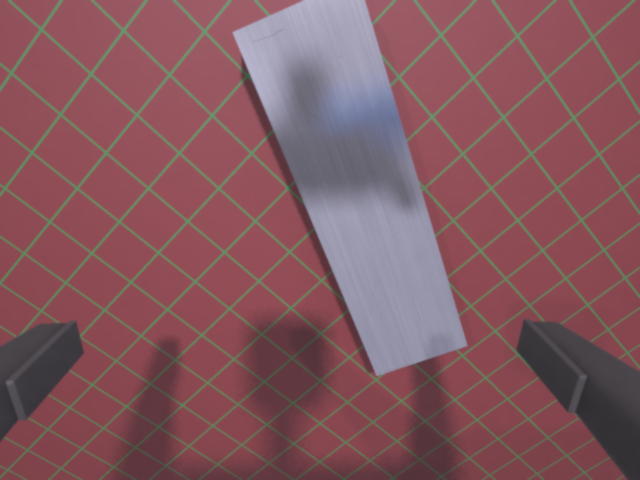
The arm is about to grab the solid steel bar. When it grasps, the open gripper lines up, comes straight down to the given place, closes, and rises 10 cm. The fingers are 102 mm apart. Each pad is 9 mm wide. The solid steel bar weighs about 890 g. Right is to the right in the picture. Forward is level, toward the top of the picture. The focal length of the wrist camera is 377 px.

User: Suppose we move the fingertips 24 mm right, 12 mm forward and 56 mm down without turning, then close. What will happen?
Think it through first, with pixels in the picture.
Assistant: Open fingertips: [229, 213] and [509, 215]
Their height above the table: 22 mm
Way in: clear.
Between the pads: nothing. They close 3 mm short of it.
Answer: The fingers miss it, and close on air.

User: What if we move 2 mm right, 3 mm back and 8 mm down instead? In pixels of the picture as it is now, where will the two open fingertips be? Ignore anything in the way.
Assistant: [108, 329] and [507, 327]

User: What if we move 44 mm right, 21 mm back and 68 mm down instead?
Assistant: [289, 280] and [526, 280]

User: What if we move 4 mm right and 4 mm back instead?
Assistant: [103, 350] and [533, 347]

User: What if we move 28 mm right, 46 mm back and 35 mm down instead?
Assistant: [244, 384] and [521, 382]

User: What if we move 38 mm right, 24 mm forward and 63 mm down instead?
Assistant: [267, 176] and [540, 179]
